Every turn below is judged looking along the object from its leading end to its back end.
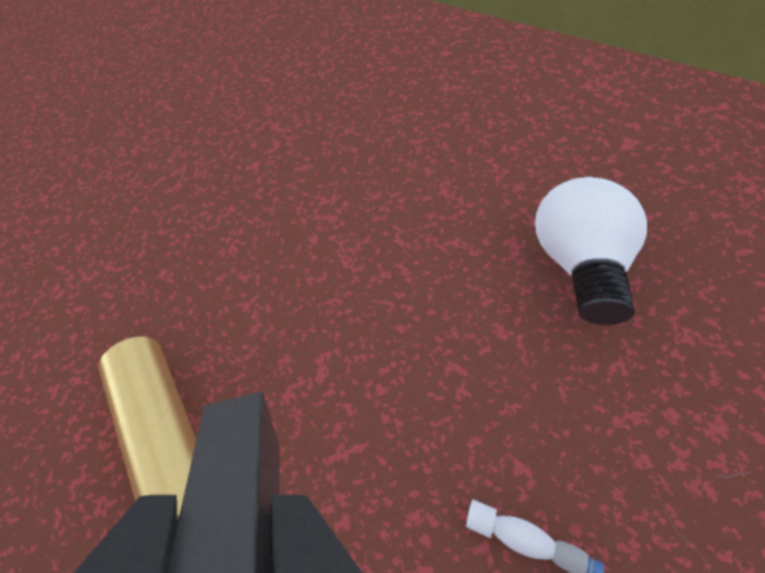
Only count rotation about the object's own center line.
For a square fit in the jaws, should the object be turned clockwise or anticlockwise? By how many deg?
Anticlockwise, 17 degrees
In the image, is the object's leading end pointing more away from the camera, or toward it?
Away
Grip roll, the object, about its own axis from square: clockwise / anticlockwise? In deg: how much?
Clockwise, 17 degrees
